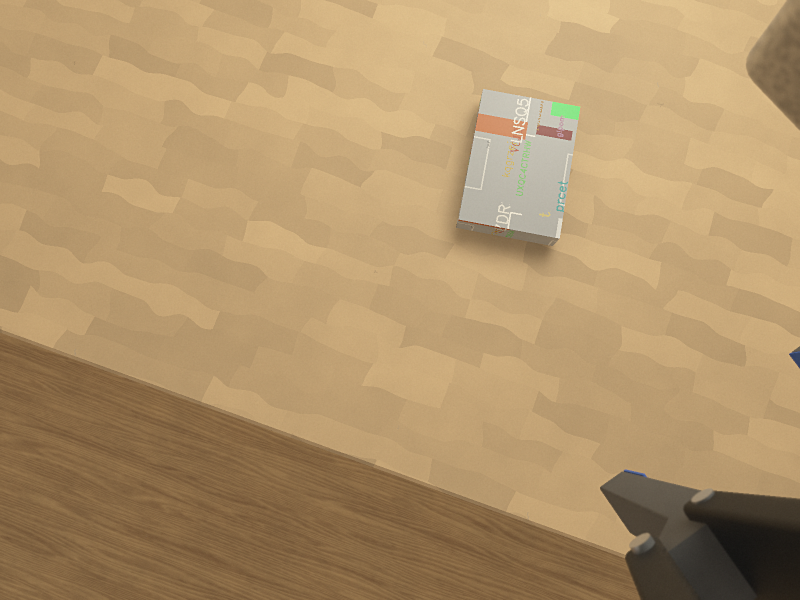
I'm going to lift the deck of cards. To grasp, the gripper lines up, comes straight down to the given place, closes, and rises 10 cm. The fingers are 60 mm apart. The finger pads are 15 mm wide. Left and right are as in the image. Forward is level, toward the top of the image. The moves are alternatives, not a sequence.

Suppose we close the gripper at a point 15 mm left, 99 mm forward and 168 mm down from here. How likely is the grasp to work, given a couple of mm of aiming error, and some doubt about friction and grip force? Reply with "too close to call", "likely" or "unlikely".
unlikely

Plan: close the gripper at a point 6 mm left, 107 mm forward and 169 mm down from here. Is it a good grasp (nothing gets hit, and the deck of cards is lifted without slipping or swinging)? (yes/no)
no

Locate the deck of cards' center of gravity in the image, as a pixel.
(517, 167)

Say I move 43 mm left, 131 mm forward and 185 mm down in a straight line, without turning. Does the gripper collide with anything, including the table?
Yes.
